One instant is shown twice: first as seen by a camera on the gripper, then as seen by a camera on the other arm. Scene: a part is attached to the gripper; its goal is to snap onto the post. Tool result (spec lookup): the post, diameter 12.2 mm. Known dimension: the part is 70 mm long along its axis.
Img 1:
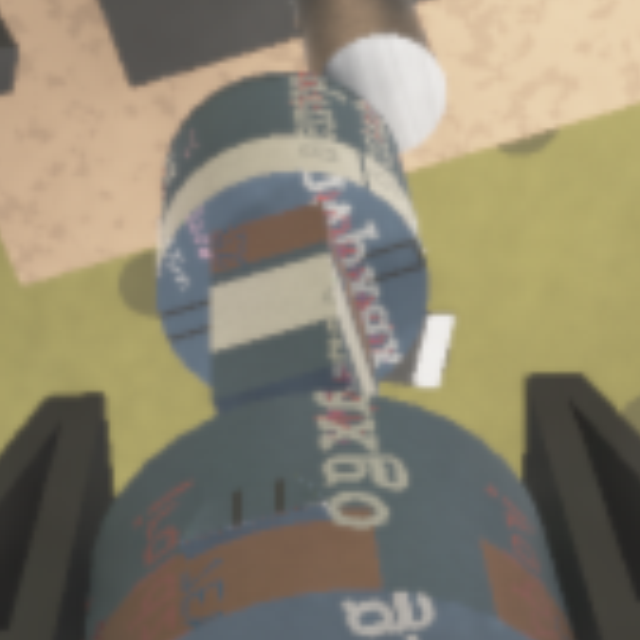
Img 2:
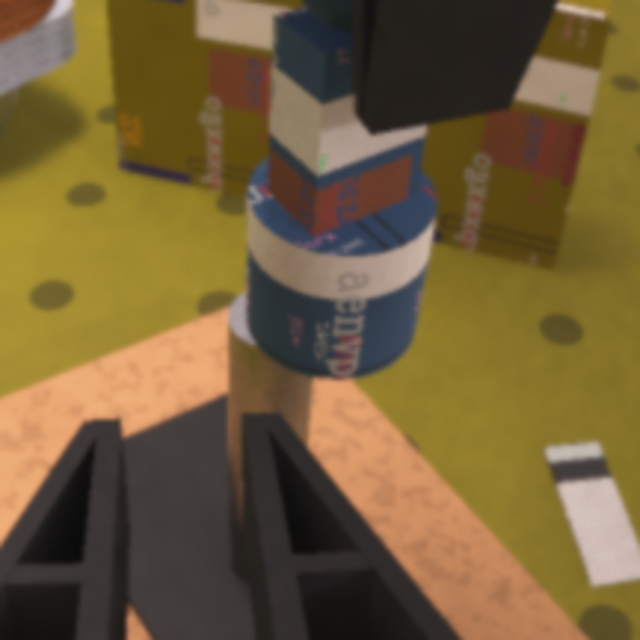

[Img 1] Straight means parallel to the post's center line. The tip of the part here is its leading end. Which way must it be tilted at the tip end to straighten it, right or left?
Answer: left
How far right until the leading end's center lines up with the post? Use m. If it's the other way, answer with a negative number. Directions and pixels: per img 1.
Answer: 0.0103
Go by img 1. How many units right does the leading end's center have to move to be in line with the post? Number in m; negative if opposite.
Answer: 0.0103
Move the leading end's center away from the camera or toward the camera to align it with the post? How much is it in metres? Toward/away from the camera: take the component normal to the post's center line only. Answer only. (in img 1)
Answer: Toward, 0.0024 m
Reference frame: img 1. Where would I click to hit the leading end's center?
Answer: (283, 181)
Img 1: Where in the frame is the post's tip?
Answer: (380, 97)
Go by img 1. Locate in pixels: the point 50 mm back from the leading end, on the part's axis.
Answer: (316, 542)
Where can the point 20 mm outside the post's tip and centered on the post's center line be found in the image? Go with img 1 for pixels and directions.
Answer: (411, 197)
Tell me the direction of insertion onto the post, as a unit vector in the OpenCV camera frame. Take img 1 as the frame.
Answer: [-0.11, -0.46, 0.88]
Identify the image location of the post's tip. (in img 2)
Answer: (273, 316)
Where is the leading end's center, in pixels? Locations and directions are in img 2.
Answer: (331, 317)
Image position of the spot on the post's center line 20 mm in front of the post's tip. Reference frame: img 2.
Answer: (277, 197)
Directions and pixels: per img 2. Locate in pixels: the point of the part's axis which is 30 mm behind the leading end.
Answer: (349, 118)
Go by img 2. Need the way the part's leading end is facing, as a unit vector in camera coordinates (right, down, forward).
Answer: [0.01, 0.71, 0.70]
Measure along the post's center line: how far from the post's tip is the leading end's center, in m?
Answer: 0.0073 m
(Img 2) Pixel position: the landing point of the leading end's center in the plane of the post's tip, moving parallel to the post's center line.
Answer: (327, 358)
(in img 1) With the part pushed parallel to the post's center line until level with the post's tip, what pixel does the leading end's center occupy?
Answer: (277, 146)
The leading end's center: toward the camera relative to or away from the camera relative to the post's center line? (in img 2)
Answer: Toward
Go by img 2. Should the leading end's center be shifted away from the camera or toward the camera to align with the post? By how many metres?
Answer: Away, 0.0074 m
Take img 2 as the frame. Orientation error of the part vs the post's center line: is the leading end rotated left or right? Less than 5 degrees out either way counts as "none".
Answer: none
